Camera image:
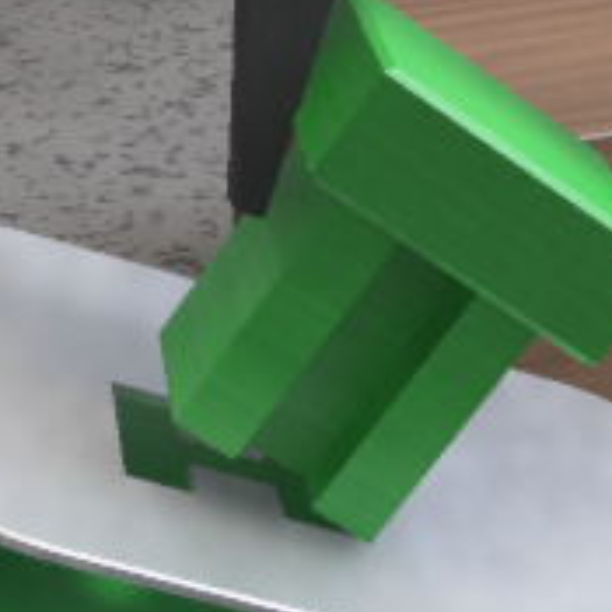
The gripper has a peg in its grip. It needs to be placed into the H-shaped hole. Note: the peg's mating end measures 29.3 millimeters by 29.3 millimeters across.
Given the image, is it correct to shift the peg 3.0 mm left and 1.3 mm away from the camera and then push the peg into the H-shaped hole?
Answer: Not yet. Swing the peg's tail end 16.3° left and 4.1° toward the camera, pivoting on its tip. Then make that move, and push it straight in.

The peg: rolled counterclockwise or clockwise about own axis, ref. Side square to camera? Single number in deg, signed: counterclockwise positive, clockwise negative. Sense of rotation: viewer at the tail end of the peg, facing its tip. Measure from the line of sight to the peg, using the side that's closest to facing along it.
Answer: 18.0

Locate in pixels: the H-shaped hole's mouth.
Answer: [228, 456]

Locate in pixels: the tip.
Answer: [261, 436]

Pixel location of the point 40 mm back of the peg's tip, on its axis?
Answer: [460, 172]

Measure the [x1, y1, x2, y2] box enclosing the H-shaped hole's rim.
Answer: [112, 387, 350, 530]

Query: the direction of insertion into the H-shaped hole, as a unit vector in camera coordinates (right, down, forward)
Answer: [-0.29, 0.82, 0.49]

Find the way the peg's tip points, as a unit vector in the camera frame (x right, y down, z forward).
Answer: [-0.56, 0.72, 0.41]

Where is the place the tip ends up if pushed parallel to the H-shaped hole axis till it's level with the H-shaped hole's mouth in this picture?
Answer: [249, 468]

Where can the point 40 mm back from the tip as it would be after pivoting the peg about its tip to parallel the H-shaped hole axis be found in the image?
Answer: [374, 132]
